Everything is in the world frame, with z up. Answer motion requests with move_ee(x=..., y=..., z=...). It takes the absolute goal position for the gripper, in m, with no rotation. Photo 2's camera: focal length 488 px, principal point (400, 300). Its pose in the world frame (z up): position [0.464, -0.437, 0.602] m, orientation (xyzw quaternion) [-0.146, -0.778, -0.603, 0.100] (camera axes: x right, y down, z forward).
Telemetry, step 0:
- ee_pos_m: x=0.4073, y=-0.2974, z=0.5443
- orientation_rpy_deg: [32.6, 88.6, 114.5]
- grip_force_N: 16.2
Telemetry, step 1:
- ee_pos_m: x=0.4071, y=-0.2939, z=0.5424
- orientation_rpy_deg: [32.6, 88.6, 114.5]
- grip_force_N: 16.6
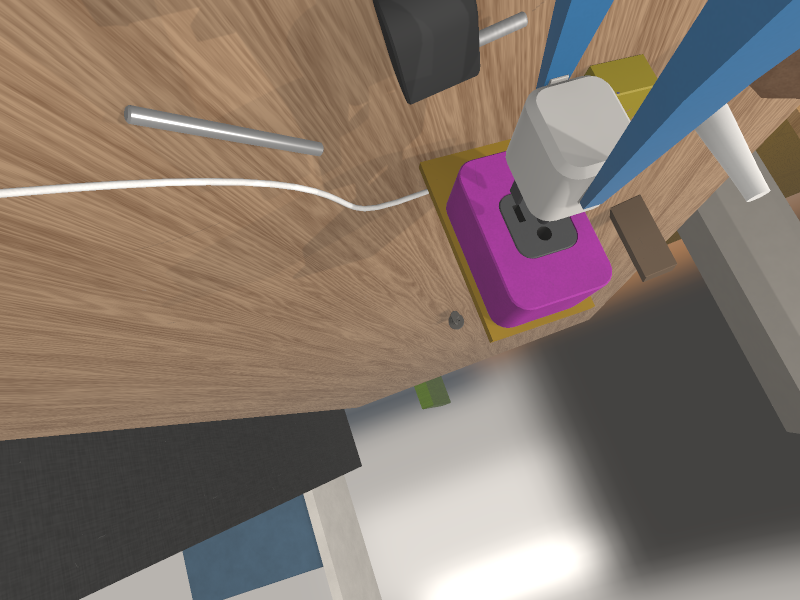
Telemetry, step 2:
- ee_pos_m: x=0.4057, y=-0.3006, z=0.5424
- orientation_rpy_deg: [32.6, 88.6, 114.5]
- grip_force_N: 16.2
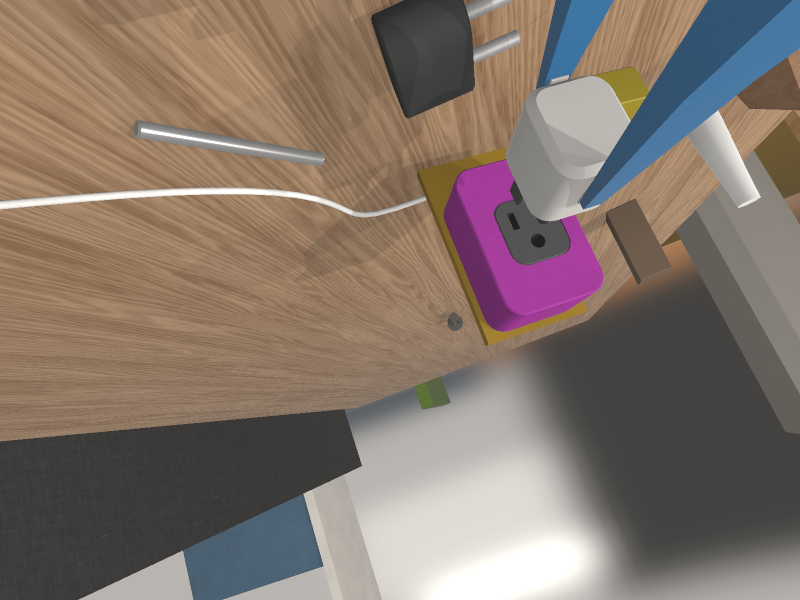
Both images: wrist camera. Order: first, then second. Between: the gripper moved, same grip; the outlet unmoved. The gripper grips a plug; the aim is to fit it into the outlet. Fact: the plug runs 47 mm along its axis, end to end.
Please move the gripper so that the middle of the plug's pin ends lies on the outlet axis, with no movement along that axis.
move_ee(x=0.3981, y=-0.2990, z=0.5423)

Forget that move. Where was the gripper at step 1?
x=0.4071, y=-0.2939, z=0.5424

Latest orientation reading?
[32.6, 88.6, 114.5]
